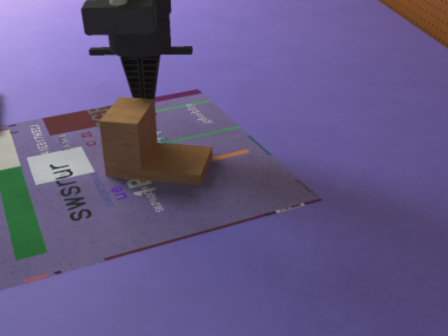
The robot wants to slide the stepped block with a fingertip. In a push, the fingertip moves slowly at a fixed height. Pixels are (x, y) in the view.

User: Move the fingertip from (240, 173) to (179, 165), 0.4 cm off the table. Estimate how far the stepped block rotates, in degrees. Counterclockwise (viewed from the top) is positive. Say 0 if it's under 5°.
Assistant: 0
